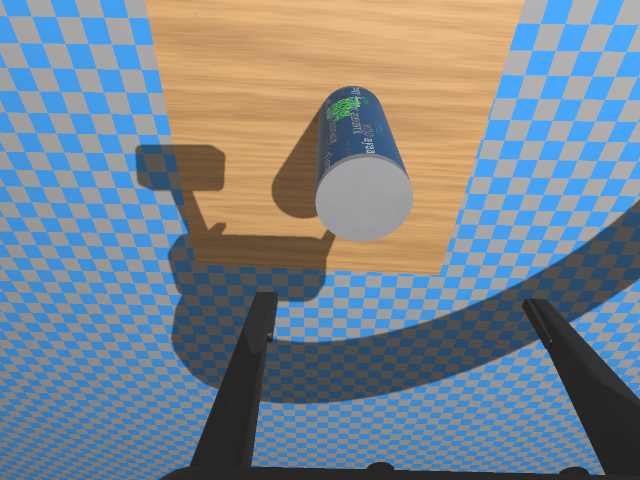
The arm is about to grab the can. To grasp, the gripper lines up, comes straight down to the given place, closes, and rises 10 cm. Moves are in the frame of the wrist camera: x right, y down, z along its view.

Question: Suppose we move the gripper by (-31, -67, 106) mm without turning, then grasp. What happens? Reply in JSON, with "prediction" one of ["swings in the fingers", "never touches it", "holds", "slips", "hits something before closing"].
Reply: {"prediction": "hits something before closing"}
